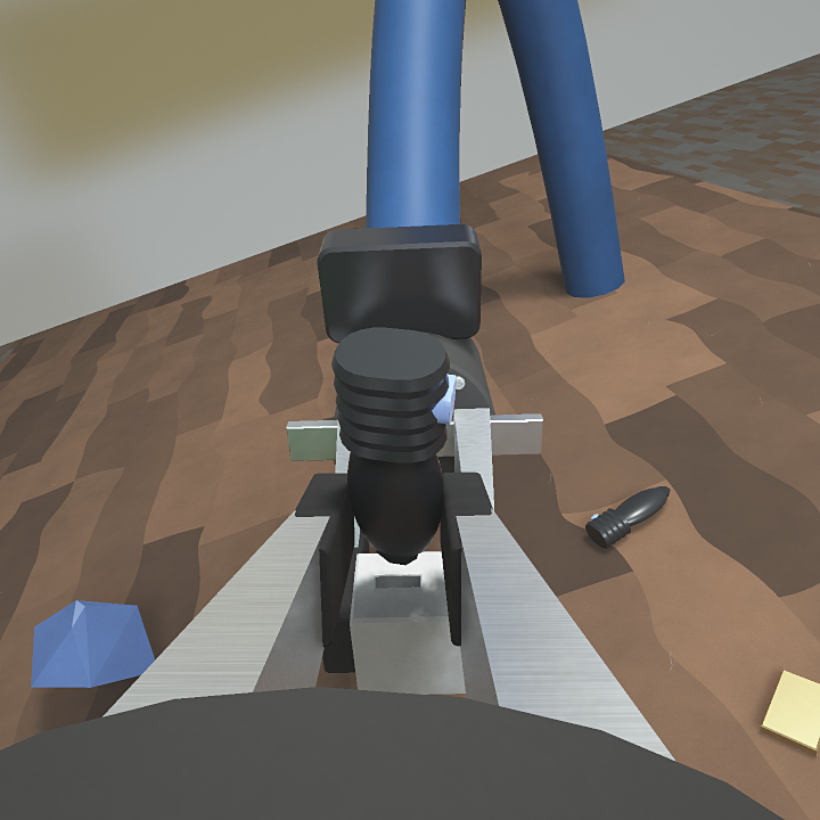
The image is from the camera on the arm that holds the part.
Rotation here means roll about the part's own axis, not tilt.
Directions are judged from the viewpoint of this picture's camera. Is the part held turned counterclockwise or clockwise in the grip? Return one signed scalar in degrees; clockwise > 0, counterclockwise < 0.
+10.5
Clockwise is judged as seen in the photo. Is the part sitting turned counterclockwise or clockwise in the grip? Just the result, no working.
clockwise
